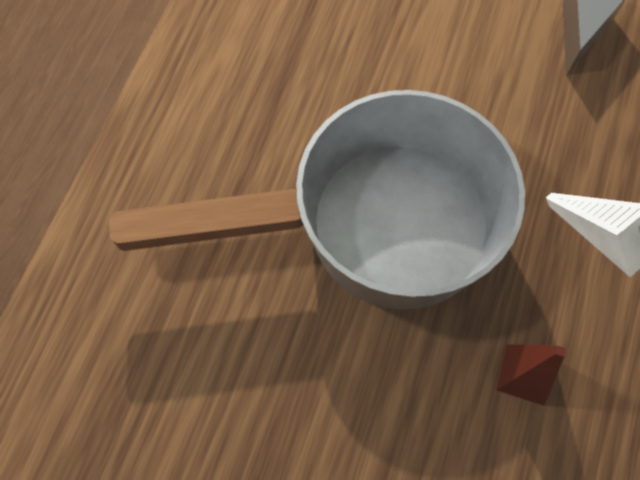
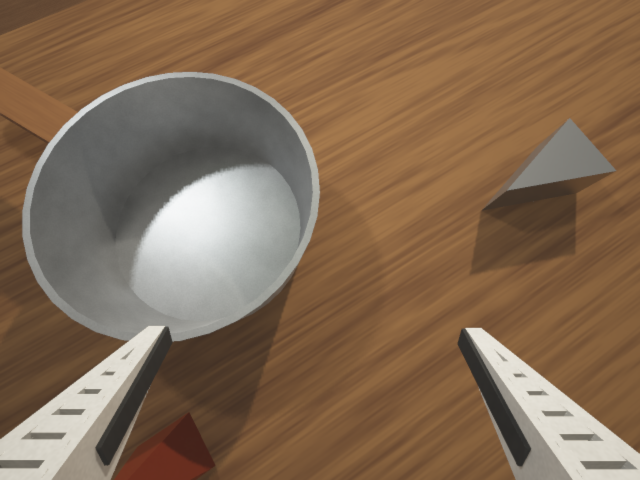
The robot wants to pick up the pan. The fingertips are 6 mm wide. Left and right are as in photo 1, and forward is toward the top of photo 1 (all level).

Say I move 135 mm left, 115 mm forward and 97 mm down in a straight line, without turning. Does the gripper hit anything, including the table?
Yes
